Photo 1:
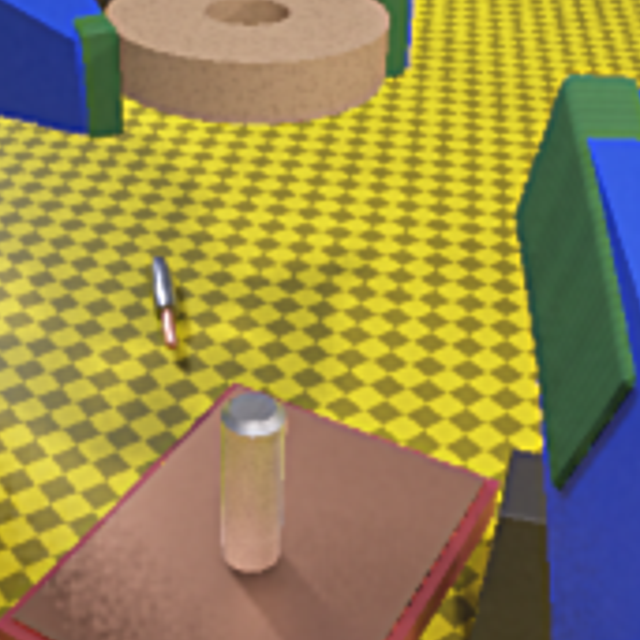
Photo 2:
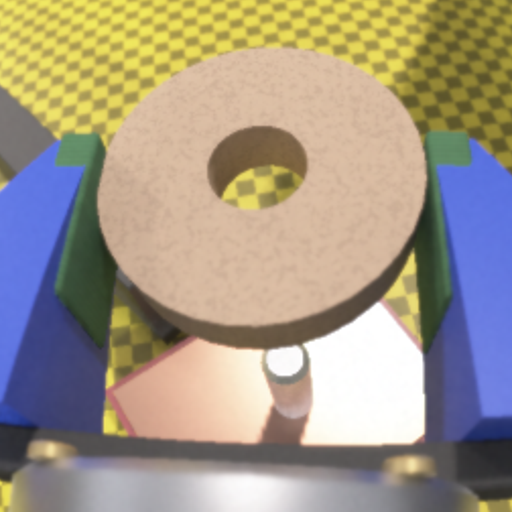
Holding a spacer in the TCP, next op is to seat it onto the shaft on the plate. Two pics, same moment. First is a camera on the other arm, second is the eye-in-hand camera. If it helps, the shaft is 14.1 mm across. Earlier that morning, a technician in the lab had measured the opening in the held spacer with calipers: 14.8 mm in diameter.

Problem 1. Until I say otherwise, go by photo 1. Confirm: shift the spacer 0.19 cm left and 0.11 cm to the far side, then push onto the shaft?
No. That move goes the wrong way. Shift the spacer 0.19 cm right and 0.11 cm to the far side. Then push it straight on.
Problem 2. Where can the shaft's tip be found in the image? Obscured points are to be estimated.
(253, 407)
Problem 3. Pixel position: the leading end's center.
(246, 68)
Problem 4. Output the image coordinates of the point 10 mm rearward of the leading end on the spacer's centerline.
(247, 15)
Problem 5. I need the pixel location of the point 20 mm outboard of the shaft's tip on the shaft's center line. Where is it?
(254, 333)
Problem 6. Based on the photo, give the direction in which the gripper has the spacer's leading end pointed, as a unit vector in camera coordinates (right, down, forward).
[-0.01, 0.86, 0.51]
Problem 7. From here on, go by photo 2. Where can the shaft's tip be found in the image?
(285, 358)
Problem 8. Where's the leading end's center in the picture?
(265, 204)
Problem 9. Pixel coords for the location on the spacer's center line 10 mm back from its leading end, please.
(257, 168)
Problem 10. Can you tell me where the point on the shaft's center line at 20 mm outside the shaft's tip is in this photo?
(279, 334)
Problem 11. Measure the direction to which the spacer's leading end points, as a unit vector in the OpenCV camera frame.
[0.06, 0.49, 0.87]
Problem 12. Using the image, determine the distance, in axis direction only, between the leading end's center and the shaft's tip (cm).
7.93
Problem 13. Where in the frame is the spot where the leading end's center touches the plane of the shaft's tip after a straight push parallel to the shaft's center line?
(292, 358)
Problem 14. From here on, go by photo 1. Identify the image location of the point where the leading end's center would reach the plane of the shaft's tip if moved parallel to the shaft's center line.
(244, 410)
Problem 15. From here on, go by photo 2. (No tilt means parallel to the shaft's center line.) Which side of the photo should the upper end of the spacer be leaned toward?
The right.
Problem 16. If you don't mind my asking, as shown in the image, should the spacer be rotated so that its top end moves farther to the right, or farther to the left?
Its top end should move 2° farther to the right.
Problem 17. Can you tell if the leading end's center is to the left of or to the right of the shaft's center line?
right
